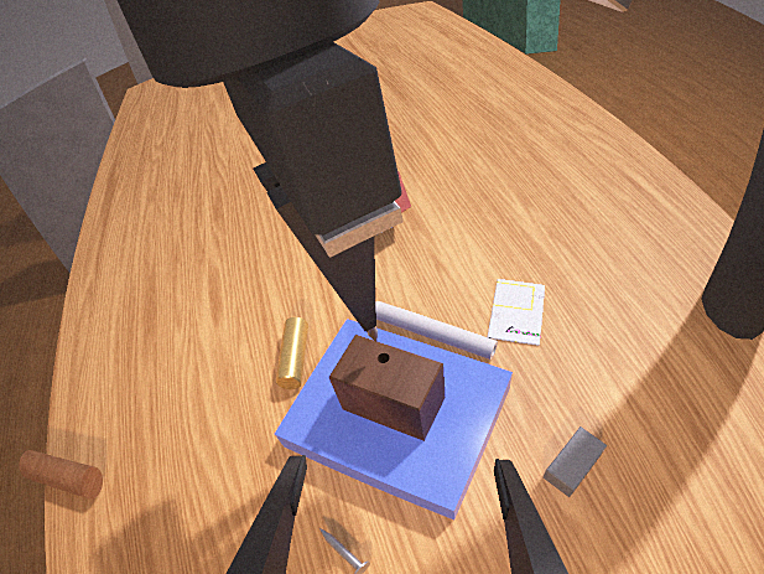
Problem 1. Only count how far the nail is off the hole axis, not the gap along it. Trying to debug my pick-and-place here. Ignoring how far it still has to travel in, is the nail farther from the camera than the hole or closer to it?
Farther
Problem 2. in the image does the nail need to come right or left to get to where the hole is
right
